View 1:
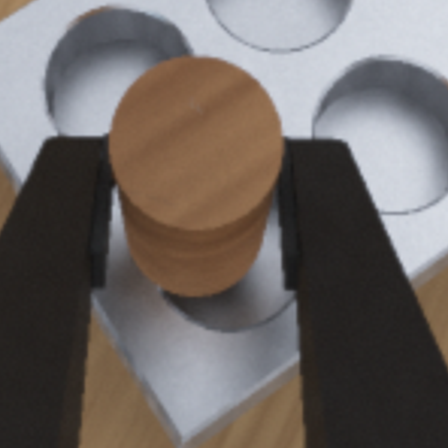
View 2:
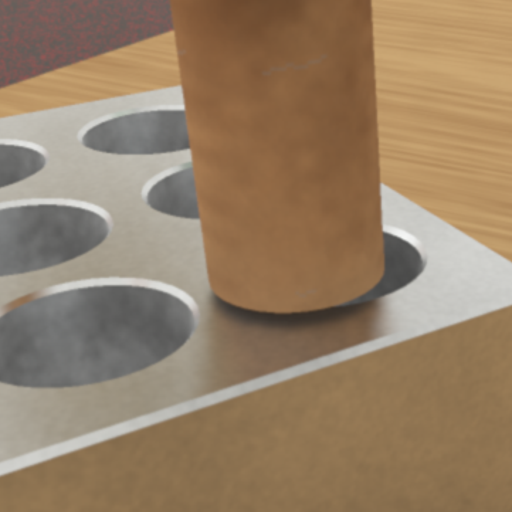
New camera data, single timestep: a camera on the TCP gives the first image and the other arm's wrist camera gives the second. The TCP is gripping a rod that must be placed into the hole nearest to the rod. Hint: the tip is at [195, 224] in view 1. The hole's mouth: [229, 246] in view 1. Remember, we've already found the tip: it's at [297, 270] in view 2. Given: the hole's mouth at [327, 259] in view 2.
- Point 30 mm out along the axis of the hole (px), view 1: [235, 200]
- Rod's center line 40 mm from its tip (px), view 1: [196, 156]
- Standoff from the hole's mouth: 0.9 mm
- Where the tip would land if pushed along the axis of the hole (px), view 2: [298, 278]
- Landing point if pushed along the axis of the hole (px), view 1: [195, 225]
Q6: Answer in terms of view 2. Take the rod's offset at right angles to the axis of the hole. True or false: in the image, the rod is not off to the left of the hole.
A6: False
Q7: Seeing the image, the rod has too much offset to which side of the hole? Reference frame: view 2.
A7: The left
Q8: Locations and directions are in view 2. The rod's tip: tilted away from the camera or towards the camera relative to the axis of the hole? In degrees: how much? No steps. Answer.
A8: 0°
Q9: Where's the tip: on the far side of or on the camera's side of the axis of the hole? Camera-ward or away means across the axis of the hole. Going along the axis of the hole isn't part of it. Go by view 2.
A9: Camera's side
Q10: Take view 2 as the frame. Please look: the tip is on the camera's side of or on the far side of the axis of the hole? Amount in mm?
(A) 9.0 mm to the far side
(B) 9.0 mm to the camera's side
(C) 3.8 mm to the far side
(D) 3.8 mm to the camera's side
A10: D
